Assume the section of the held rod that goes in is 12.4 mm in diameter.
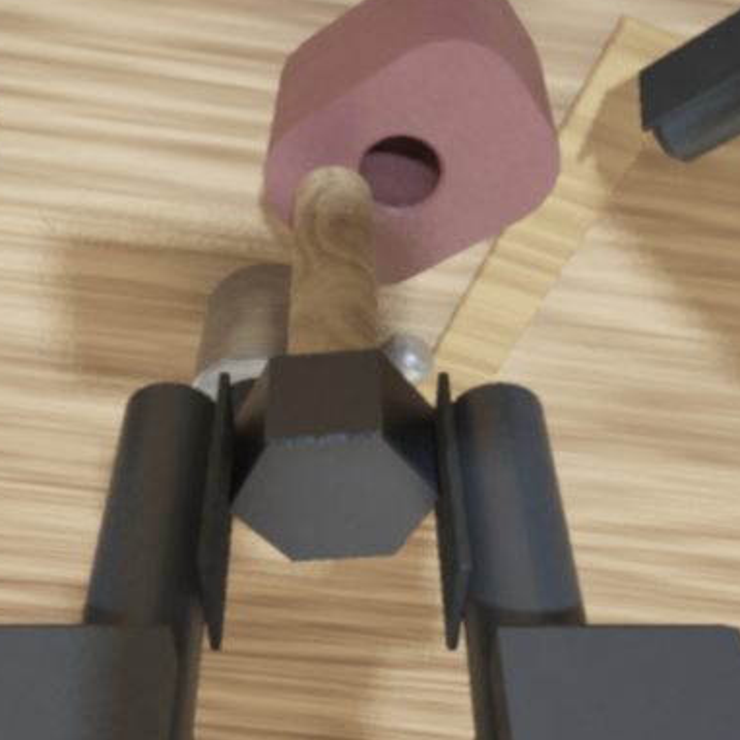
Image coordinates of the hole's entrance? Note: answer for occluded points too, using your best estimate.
(399, 175)
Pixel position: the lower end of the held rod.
(333, 200)
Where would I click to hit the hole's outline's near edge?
(402, 138)
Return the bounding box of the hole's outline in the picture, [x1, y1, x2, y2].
[358, 138, 441, 210]
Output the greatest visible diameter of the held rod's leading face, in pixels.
77
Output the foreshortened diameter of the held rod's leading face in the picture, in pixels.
65
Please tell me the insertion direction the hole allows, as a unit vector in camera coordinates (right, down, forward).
[0.04, -0.71, 0.70]
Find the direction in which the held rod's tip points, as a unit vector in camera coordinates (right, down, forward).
[0.00, -0.71, 0.70]
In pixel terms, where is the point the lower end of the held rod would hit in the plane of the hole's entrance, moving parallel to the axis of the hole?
(335, 174)
